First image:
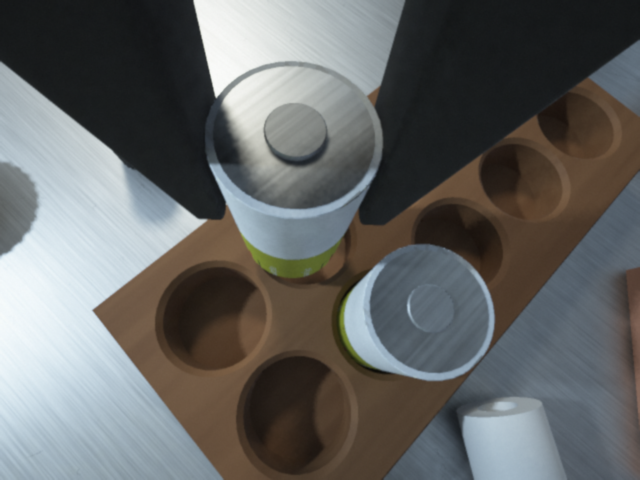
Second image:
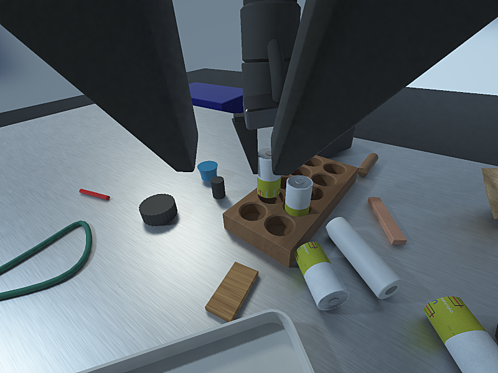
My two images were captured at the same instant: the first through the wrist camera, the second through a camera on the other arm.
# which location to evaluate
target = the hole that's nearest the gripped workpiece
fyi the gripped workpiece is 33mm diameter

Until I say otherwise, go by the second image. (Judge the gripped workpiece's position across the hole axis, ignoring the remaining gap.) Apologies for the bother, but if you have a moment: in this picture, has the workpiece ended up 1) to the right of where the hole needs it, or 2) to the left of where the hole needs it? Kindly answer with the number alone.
2

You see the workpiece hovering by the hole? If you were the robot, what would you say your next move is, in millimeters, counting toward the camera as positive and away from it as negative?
-2.1 mm
